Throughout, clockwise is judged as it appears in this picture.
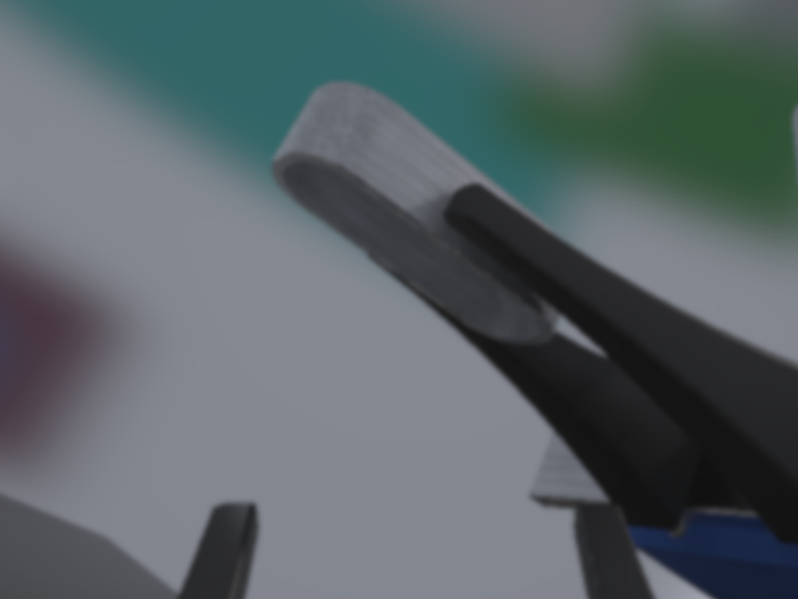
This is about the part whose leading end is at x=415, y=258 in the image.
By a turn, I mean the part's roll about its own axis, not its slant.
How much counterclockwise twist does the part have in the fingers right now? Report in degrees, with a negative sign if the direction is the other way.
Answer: -4
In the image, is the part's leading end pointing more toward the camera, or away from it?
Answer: toward
